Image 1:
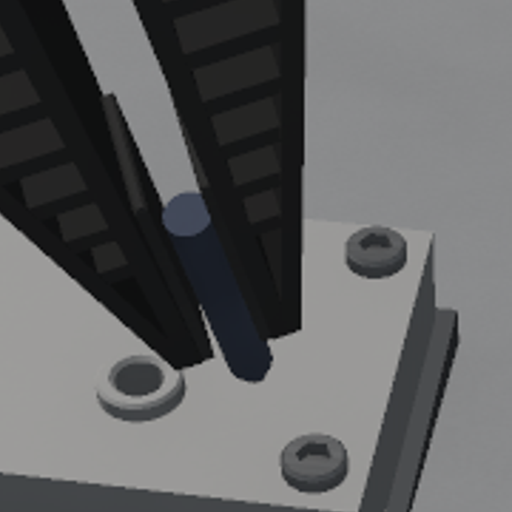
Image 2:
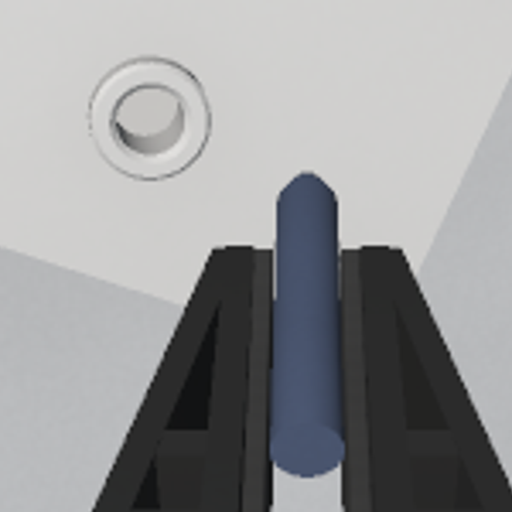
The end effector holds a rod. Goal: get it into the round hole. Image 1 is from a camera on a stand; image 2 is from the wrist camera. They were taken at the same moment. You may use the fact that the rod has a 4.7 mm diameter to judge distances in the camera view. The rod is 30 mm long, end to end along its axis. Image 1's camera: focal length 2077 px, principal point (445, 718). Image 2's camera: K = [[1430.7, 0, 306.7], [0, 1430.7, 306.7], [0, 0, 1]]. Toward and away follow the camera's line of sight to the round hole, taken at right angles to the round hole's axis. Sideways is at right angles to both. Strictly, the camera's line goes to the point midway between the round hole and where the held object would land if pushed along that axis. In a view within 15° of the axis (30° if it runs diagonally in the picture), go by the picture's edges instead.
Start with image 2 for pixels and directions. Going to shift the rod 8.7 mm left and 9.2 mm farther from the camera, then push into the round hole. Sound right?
No. That move goes the wrong way. Tilt the rod's tail end 16° right and 11° closer to the camera, pivoting on its tip. Shift the rod 8.7 mm left and 9.2 mm closer to the camera. Then push it straight in.
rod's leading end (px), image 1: (255, 374)
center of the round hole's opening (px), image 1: (138, 375)
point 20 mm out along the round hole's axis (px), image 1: (112, 222)
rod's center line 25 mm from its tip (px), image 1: (199, 241)
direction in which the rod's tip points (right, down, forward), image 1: [0.12, 0.33, 0.93]
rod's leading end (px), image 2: (307, 183)
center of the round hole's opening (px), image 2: (151, 123)
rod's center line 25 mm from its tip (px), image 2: (307, 400)
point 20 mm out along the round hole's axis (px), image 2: (179, 207)
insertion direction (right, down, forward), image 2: [-0.19, -0.38, 0.90]
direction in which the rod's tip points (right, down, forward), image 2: [0.00, -0.62, 0.78]
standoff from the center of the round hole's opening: 1.9 mm
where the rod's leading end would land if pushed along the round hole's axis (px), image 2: (302, 176)
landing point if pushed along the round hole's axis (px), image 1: (257, 387)
